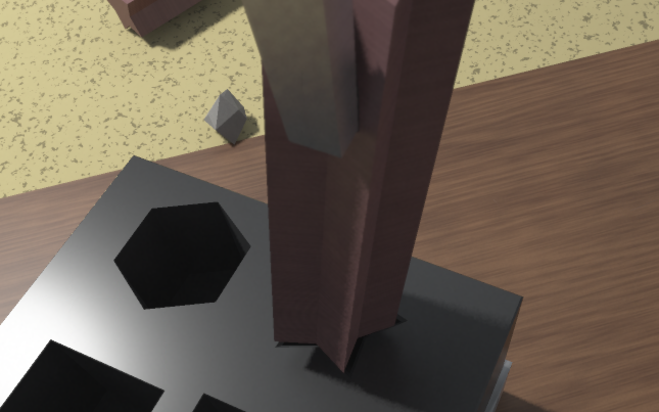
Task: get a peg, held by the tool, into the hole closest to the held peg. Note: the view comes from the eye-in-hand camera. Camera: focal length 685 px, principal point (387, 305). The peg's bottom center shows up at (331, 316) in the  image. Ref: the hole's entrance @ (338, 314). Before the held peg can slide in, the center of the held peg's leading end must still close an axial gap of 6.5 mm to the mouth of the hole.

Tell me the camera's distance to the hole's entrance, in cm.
20.3 cm
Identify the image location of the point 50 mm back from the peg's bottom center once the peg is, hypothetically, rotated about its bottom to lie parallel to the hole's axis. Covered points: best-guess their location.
(307, 213)
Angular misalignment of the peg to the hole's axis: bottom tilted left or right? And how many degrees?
Left, 9 degrees
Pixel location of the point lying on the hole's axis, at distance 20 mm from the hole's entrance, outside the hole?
(330, 281)
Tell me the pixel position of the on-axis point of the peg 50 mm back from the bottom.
(342, 201)
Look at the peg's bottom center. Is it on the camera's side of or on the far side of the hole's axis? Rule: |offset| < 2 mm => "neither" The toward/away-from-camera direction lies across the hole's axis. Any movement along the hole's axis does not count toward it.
Camera's side
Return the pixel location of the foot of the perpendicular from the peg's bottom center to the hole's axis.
(335, 304)
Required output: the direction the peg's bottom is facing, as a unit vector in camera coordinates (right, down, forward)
[-0.12, 0.53, 0.84]
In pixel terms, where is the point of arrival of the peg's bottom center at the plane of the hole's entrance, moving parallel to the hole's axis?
(334, 326)
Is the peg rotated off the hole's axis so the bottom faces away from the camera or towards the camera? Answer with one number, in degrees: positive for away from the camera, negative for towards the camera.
-2
